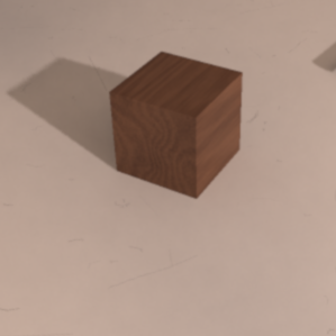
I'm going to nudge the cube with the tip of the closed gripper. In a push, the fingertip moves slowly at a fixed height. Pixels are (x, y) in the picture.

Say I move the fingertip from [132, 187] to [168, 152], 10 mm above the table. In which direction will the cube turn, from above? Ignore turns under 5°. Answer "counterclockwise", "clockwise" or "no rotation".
no rotation
